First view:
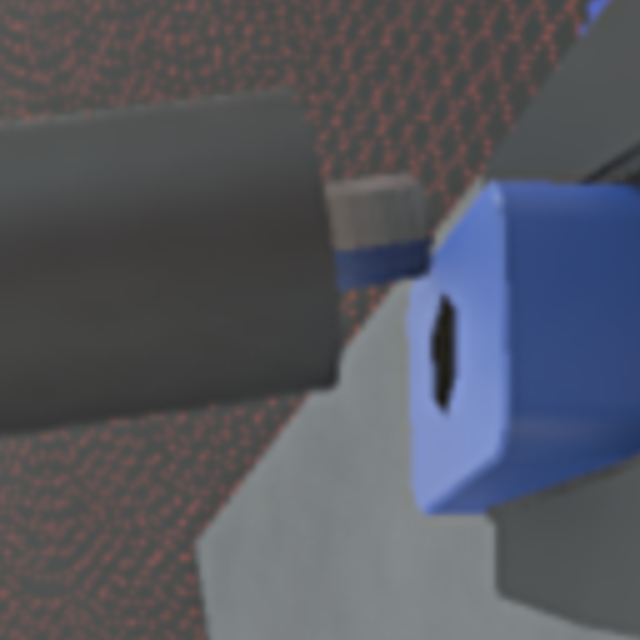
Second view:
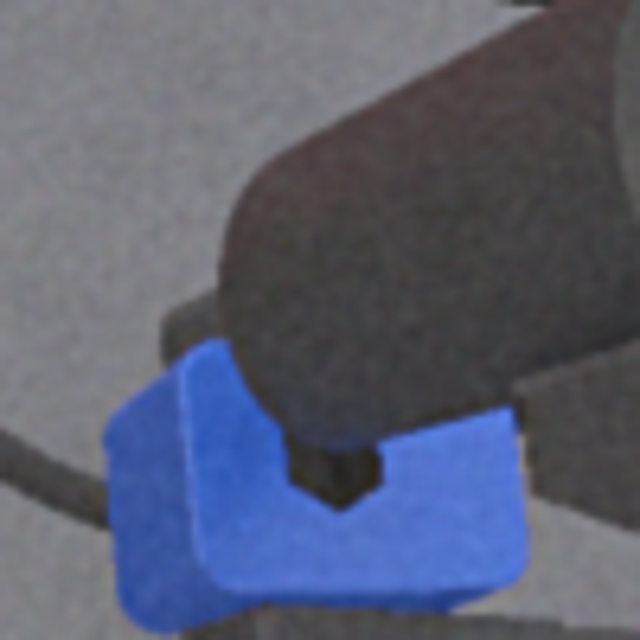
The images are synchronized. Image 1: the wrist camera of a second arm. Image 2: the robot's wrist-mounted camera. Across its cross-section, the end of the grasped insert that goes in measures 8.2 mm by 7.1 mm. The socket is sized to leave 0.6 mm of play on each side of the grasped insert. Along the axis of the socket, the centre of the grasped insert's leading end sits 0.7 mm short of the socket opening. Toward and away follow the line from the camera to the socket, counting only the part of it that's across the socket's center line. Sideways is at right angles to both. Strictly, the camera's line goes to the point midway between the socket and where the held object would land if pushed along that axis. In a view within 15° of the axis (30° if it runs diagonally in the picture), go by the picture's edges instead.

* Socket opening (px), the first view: (444, 354)
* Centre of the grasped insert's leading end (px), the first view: (421, 224)
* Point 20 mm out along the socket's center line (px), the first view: (171, 349)
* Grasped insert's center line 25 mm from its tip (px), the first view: (91, 269)
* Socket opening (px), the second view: (333, 453)
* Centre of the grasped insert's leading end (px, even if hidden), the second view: (286, 313)
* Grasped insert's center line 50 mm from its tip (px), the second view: (627, 175)
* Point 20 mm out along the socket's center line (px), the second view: (459, 377)
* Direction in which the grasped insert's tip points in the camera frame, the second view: [-0.39, 0.12, 0.91]
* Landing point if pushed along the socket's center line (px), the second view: (282, 316)
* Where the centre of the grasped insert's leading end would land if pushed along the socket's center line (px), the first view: (430, 224)

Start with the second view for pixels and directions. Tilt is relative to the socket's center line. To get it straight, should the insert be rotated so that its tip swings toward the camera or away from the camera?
Toward the camera

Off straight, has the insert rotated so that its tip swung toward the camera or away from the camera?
Away from the camera

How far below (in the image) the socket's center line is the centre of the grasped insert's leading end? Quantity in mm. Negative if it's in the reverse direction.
-10.7

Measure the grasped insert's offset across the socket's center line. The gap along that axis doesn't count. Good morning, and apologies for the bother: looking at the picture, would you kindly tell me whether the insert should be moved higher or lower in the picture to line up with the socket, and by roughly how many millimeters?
Lower, by 10.7 mm

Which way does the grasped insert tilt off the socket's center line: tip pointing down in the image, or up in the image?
Up

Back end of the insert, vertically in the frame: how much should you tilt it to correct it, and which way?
6°, up
